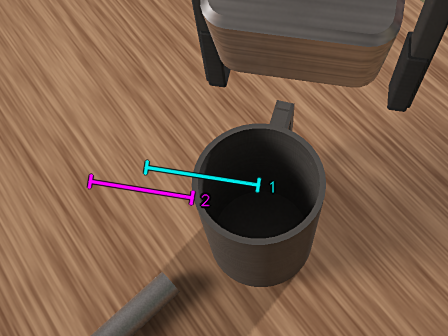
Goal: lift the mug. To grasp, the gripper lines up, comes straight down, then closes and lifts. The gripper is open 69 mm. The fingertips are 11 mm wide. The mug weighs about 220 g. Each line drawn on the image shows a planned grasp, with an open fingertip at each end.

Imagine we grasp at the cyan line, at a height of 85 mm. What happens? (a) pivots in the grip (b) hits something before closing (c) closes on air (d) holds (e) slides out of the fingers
d
